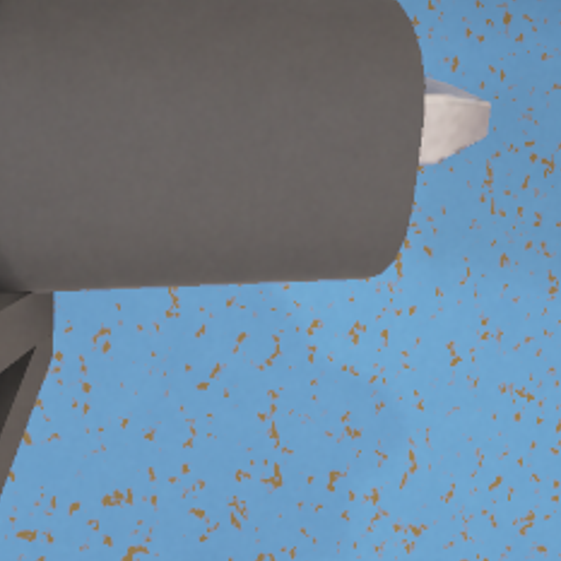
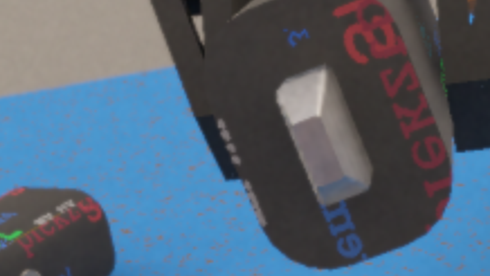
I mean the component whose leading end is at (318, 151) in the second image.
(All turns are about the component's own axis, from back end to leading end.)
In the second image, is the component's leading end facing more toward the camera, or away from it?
toward
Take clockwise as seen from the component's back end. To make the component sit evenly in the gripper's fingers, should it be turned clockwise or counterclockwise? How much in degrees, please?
counterclockwise, 14.3°
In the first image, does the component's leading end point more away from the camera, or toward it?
away
